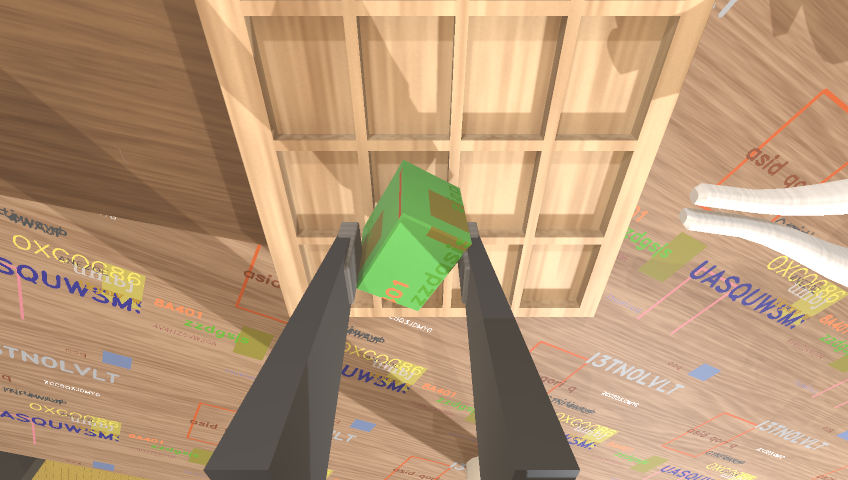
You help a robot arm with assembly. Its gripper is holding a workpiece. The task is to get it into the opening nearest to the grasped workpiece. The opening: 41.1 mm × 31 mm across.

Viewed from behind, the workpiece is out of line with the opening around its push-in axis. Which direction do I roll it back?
Counterclockwise

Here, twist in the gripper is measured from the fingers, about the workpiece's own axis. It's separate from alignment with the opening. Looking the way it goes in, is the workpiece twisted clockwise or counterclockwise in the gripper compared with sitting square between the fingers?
It's twisted clockwise in the gripper.

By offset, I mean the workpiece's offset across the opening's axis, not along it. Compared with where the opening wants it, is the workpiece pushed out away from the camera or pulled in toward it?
Pushed out

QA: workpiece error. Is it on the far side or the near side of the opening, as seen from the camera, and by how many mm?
Far side, 3.0 mm

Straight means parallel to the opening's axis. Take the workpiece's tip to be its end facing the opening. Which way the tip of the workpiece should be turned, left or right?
It should be turned to the right.

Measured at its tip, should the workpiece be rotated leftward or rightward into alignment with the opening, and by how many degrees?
Rightward, 1.9°

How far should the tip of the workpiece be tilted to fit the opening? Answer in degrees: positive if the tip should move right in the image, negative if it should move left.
+1.9°
